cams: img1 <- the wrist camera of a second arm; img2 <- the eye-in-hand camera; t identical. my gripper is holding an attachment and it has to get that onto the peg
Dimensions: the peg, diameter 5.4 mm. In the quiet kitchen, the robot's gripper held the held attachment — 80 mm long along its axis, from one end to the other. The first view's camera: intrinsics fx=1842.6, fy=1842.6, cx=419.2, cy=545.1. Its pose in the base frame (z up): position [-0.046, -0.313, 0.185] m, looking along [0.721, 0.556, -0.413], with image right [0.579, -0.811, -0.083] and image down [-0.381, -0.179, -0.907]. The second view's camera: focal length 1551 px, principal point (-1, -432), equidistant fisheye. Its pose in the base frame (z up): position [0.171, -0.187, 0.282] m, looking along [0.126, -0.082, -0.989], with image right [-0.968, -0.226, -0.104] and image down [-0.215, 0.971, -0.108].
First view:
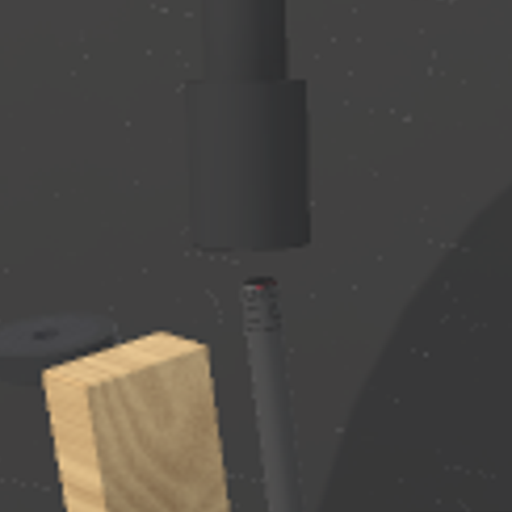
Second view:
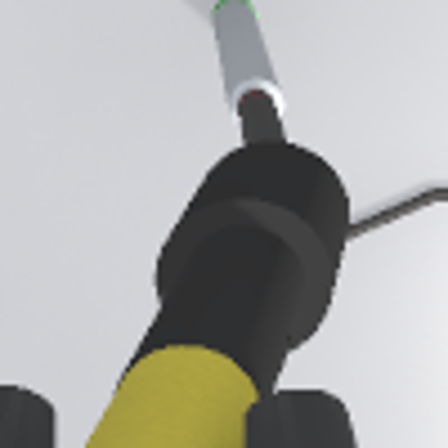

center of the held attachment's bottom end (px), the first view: (250, 244)
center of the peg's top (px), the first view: (258, 281)
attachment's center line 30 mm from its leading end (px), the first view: (244, 27)
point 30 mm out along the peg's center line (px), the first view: (232, 70)
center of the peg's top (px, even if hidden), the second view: (277, 191)
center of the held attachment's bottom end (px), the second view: (272, 214)
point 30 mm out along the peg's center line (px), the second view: (299, 280)
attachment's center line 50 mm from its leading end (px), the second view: (196, 392)
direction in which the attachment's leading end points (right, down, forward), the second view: [0.28, 0.11, 0.95]
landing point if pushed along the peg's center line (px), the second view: (269, 200)
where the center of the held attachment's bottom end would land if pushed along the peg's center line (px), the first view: (254, 279)
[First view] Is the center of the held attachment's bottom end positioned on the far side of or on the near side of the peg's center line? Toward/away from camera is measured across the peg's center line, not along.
far side
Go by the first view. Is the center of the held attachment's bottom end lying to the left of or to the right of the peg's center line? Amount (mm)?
left, 0.5 mm
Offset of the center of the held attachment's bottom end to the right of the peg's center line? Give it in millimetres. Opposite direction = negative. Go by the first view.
-0.5
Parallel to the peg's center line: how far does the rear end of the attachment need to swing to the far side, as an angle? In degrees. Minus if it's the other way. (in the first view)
-9
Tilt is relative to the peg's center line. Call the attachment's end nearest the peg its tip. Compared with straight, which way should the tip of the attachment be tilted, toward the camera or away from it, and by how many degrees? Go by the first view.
Away from the camera, 9°
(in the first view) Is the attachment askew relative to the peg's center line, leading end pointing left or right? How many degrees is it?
left, 5°
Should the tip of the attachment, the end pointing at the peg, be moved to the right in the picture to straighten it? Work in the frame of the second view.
No
